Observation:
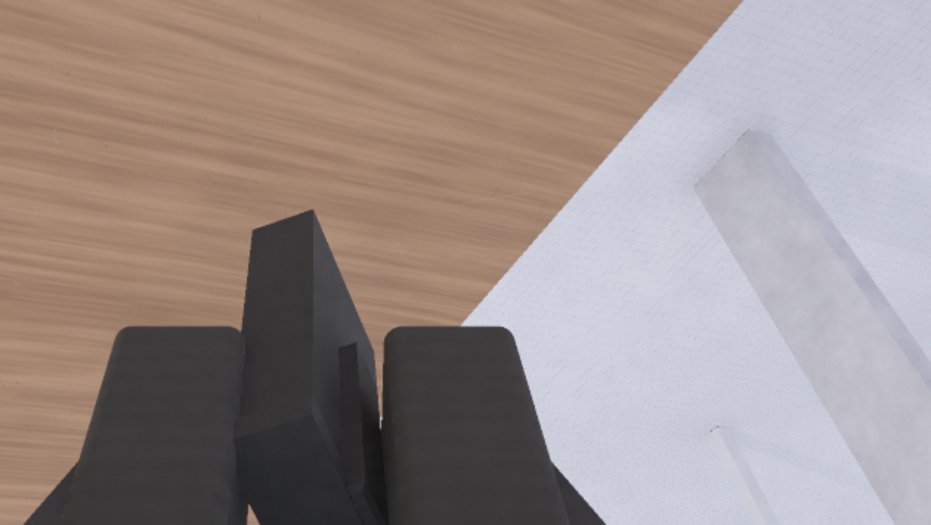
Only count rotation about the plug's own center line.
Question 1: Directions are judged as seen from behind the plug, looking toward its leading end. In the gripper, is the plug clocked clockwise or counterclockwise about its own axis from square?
Counterclockwise

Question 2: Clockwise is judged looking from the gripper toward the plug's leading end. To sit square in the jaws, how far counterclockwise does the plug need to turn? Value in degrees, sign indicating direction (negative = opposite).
-21

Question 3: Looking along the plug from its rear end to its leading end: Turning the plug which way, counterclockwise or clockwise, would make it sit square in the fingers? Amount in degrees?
Clockwise, 21 deg

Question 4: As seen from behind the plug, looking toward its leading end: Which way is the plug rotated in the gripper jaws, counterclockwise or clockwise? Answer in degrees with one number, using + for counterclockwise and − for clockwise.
21
